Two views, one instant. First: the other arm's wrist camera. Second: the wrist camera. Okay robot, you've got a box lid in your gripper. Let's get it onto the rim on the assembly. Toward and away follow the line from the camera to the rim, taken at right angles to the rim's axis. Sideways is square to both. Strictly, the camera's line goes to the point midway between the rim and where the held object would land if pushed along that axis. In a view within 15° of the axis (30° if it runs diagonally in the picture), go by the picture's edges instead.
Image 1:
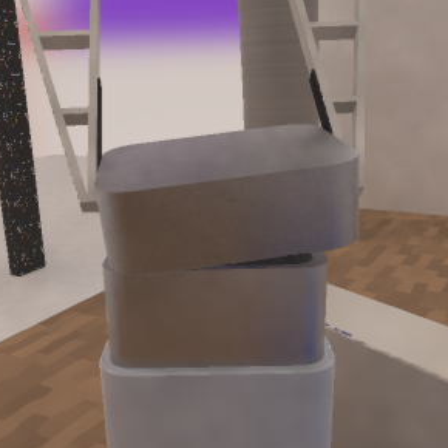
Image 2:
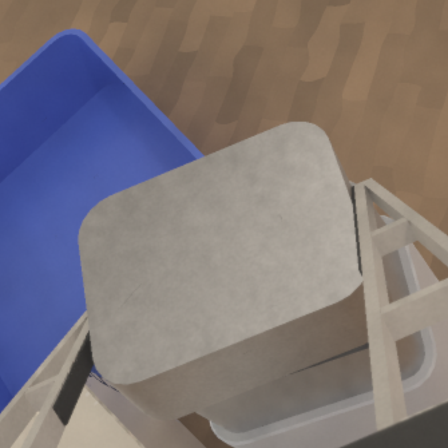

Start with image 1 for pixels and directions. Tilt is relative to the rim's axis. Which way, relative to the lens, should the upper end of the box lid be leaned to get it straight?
Away from the lens

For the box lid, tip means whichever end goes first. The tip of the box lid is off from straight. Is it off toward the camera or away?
away

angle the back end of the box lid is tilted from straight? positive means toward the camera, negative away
+6°

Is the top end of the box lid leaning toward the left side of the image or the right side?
Left side

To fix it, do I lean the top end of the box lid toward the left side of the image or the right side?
Right side

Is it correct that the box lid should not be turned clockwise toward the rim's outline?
No

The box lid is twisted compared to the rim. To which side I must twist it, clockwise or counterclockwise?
Clockwise

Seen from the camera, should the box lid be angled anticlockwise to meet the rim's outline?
No

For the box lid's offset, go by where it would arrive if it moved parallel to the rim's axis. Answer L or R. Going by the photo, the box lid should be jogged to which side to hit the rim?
L

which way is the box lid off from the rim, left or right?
right

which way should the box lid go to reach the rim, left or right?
left
